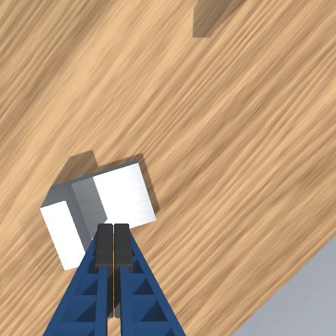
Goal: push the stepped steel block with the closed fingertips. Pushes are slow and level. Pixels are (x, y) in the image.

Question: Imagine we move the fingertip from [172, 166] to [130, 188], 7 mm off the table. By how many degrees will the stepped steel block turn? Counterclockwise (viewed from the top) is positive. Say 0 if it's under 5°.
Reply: 0
